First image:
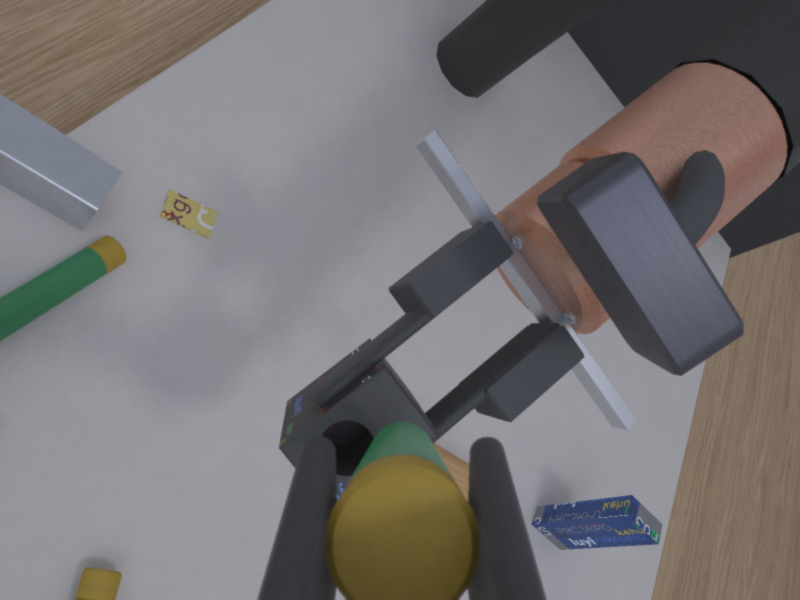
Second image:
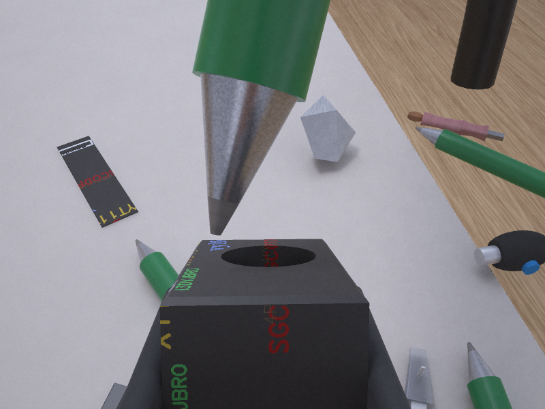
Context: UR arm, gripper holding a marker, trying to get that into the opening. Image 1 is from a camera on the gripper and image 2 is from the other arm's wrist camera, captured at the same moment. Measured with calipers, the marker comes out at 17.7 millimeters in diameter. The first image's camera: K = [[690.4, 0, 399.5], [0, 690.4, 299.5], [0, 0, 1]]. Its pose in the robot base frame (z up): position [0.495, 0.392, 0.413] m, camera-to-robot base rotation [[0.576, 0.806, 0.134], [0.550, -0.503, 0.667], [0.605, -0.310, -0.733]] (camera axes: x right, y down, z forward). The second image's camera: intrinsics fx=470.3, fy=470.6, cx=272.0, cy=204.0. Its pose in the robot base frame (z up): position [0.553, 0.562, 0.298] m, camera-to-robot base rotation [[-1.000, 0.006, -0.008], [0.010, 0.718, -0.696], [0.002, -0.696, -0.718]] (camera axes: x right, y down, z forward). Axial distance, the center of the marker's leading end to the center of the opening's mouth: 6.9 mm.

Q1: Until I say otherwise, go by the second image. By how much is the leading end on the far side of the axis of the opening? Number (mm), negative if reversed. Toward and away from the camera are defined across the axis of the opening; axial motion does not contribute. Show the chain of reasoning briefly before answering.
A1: The second image: leading end at (215, 233), opening at (268, 255)
The first image: leading end at (402, 447), opening at (346, 448)
Let g be the gap along the axis, d the offset away from the second image's camera, and s the offset to the right in the second image
s ≈ -9.2 mm
In the second image it looks 3.4 mm out along the axis: 0.97 g + 0.22 d + 0.01 s = 3.4
In the first image it looks 17.0 mm across the axis (right is positive): -0.87 d - 0.5 s = 17.0
Solving: g = 6.8 mm, d = -14.3 mm
=> -14.3

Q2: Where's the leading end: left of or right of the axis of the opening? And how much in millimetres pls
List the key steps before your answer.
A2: Leading end at (215, 233), opening at (268, 255)
Gap along the axis ≈ 6.9 mm
Pushed straight in, it lands at (216, 276)
Its miss has a component of 52.1 px left
Scale that way ≈ 5.66 px/mm
Offset = 52.1 / 5.66 = 9.2 mm
=> Left, 9.2 mm

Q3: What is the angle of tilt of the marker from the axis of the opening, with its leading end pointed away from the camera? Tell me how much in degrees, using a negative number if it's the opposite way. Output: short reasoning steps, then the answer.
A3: If it were straight, the marker would be seen about 80° from end-on
It's seen about 77° from end-on
Its tail end leans 80 - 77 = 3° closer to the camera, so its leading end points farther from the camera
=> 3

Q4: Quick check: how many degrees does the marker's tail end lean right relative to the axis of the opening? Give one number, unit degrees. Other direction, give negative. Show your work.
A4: Leading end at (215, 233)
30 mm back along its center line: (259, 44)
If it were straight, that would be at (211, 39)
The difference has a component of 47.7 px right
At about 6.61 px/mm, that's 47.7 / 6.61 = 7.2 mm
Its tail end leans asin(7.2 / 30) = 14° that way, so its leading end points left
=> 14
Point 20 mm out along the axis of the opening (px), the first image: (350, 468)
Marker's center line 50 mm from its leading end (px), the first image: (402, 463)
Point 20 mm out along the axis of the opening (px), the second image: (268, 150)
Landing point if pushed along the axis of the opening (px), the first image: (399, 441)
